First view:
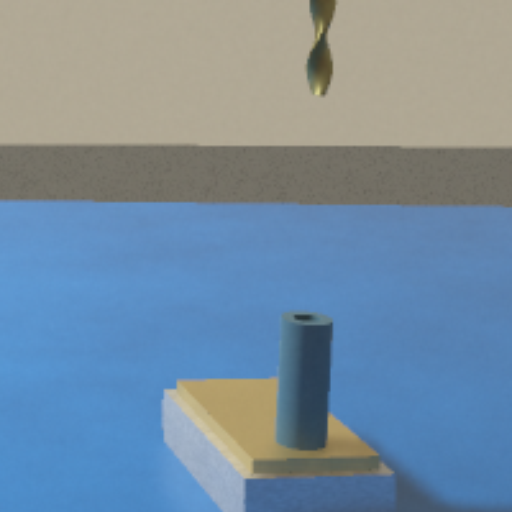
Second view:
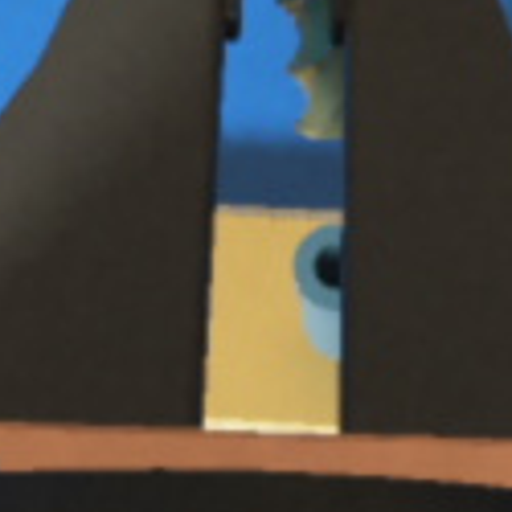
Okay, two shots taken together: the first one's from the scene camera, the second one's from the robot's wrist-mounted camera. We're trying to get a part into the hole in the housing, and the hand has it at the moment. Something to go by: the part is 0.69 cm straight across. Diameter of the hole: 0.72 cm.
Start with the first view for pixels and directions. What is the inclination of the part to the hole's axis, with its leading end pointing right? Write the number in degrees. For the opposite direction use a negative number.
0
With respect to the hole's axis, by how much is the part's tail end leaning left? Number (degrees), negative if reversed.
0
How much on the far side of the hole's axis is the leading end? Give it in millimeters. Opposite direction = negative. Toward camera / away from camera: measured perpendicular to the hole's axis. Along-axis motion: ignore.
0
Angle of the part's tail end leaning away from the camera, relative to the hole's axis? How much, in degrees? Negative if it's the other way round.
0
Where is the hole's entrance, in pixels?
[307, 318]
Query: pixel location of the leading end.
[318, 94]
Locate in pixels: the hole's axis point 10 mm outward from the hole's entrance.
[308, 280]
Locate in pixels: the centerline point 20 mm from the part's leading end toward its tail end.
[321, 18]
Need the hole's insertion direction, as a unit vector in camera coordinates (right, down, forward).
[-0.05, 1.00, 0.03]
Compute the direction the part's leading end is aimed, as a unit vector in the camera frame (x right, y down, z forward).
[-0.04, 1.00, 0.02]
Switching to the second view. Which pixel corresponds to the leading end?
[323, 127]
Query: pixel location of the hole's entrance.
[337, 266]
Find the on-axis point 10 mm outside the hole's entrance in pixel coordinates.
[335, 247]
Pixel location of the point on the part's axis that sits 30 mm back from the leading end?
[311, 21]
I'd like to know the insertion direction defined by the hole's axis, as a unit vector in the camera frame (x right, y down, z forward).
[0.05, 0.50, 0.87]
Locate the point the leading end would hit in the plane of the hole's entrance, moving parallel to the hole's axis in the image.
[337, 266]
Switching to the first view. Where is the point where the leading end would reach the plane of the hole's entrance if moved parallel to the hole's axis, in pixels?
[306, 318]
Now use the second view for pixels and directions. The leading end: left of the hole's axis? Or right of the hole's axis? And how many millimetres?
0 mm
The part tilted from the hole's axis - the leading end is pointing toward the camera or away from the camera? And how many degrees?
0°
